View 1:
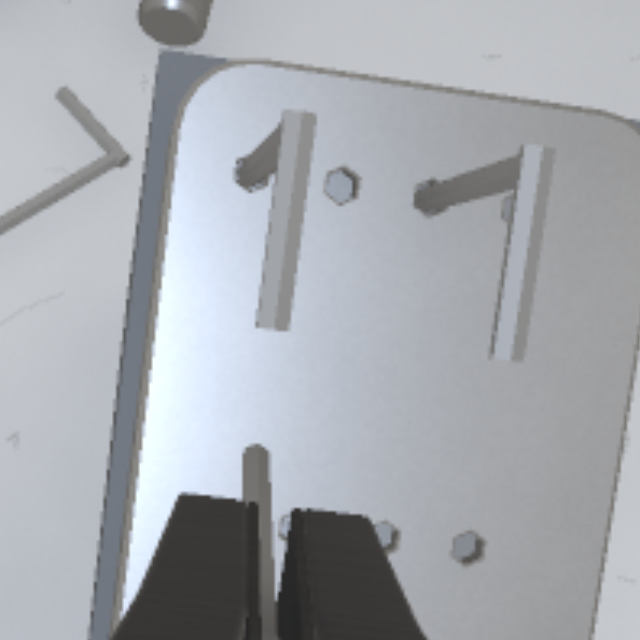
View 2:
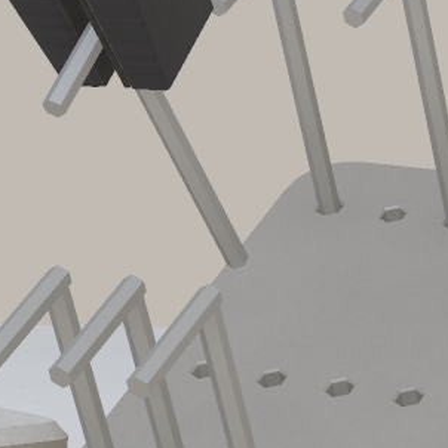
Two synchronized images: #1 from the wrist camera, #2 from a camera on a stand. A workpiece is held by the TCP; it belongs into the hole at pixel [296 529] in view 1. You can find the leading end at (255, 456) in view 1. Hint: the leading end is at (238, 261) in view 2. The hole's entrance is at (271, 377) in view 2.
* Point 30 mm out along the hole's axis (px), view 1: (332, 576)
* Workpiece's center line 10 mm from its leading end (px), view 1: (256, 489)
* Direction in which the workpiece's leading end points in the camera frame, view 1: [-0.02, -0.36, 0.93]
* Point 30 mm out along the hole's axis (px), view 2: (226, 192)
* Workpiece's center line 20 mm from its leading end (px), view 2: (185, 160)
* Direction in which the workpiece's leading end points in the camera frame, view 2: [0.29, 0.67, 0.68]
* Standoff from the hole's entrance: 11.9 mm
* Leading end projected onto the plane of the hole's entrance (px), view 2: (255, 332)
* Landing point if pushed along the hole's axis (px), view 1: (246, 445)

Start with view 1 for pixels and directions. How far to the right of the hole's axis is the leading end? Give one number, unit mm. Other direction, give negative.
-5.7

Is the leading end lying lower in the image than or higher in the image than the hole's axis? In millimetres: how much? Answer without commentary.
9.7 mm higher

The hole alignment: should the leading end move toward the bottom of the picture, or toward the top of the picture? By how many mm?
9.7 mm down

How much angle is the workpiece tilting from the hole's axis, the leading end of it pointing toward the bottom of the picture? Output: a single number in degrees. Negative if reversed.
-13

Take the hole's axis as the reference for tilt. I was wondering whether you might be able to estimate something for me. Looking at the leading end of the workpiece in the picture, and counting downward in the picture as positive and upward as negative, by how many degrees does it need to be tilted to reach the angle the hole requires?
+13°

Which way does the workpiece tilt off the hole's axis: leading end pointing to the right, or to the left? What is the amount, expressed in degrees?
5 deg right

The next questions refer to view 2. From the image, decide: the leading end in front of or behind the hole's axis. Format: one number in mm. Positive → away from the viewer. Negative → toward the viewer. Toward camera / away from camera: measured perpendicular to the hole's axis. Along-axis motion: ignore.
+11.3
